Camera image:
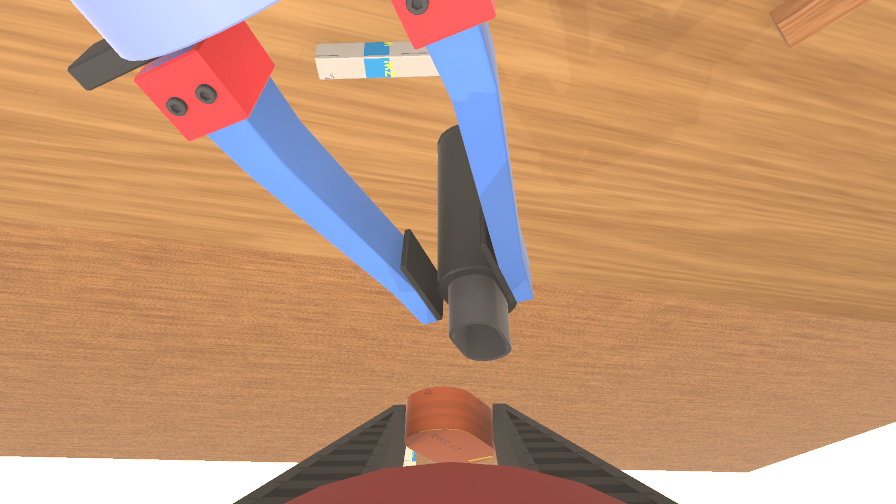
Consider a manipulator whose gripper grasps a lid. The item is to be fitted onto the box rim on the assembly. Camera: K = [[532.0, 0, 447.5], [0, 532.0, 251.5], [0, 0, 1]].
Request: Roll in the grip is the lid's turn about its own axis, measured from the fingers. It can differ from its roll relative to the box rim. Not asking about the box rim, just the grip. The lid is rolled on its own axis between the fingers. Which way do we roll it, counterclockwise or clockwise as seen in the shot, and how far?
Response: Clockwise, 30°
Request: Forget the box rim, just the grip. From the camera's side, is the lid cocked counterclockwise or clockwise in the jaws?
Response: counterclockwise
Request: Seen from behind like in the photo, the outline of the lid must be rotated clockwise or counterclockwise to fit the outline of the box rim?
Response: clockwise
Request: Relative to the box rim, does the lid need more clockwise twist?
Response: Yes.
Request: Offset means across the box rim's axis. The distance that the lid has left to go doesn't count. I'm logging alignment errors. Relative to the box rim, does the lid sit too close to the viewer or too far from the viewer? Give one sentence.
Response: It sits too far from the viewer.
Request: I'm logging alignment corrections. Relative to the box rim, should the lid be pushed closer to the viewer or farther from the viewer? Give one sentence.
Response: It should be pushed closer to the viewer.
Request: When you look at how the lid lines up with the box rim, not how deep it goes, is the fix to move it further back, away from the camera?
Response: No
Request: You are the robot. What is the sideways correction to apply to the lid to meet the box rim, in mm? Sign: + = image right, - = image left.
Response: +10.0 mm
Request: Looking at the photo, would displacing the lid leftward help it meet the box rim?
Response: No
